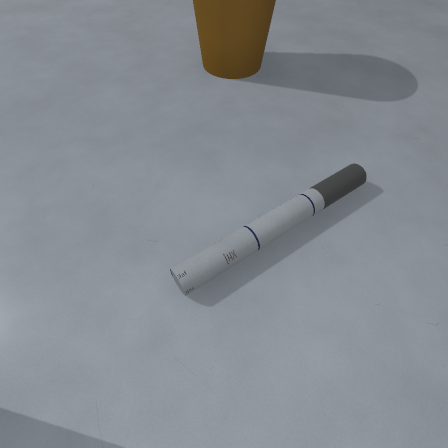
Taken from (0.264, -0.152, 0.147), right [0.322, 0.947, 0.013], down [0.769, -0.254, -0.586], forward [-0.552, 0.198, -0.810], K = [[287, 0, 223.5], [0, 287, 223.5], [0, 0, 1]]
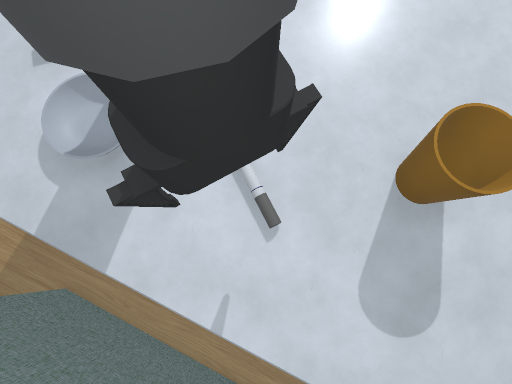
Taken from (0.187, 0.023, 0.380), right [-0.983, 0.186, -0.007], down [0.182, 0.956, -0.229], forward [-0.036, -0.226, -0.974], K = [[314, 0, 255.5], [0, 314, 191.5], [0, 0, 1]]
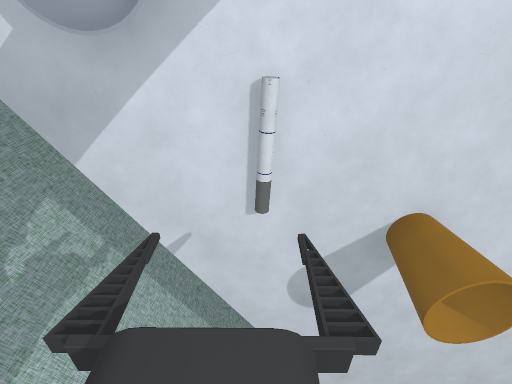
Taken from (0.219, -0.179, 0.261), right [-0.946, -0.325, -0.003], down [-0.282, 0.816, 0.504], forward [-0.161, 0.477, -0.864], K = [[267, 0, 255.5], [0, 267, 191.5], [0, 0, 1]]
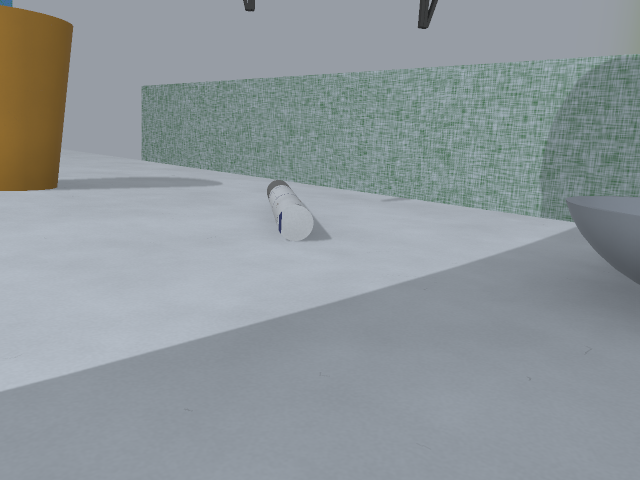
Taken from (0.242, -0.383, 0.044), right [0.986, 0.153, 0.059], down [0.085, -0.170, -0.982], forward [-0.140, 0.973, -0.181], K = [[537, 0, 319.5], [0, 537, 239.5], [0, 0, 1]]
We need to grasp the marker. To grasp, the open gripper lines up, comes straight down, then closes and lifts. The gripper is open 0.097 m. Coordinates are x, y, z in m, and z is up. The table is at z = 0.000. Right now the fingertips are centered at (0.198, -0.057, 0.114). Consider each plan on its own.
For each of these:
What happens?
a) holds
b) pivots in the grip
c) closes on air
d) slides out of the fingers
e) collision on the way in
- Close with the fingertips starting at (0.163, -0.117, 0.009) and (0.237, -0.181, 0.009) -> d
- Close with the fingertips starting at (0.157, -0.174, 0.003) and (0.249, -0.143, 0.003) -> c
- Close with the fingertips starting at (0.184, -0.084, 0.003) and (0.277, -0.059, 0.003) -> e
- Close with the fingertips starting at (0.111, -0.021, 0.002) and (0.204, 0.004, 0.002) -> c
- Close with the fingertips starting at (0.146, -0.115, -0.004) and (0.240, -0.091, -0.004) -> e
